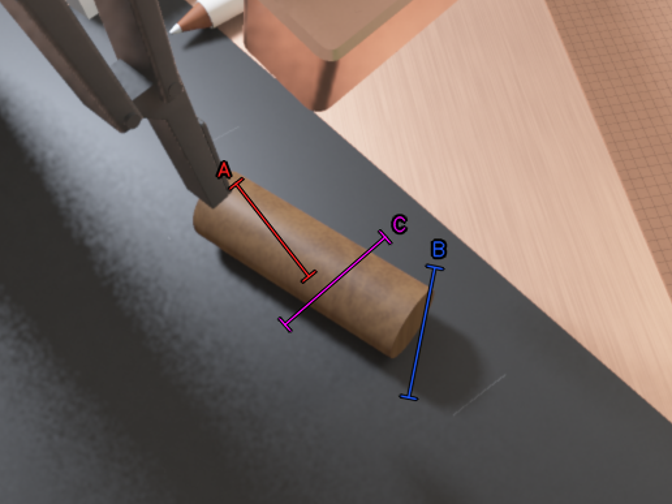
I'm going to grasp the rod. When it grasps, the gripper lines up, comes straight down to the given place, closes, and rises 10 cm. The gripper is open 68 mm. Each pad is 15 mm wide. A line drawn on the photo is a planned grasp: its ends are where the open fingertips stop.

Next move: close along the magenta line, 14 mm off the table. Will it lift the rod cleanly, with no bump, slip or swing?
Yes.
